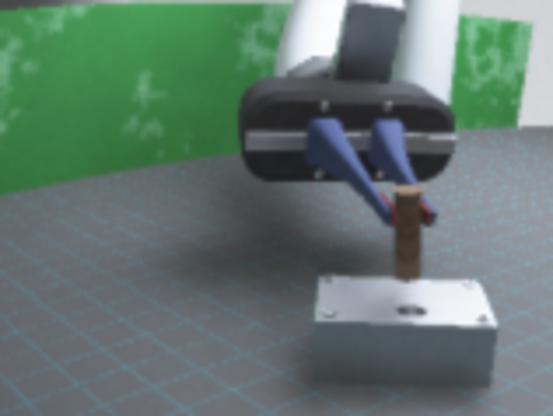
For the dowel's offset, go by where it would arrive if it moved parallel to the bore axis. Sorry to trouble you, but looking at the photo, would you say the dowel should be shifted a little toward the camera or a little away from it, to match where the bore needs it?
toward
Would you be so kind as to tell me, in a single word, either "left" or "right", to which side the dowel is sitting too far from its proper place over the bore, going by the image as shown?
left
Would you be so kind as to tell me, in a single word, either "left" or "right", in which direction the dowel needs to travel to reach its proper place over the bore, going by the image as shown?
right
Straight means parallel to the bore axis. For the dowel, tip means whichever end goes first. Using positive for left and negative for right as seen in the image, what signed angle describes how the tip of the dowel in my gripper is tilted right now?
-5°
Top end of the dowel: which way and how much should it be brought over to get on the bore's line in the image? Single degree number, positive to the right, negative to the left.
5°
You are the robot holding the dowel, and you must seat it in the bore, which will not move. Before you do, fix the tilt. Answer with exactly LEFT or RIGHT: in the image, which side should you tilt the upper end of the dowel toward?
RIGHT
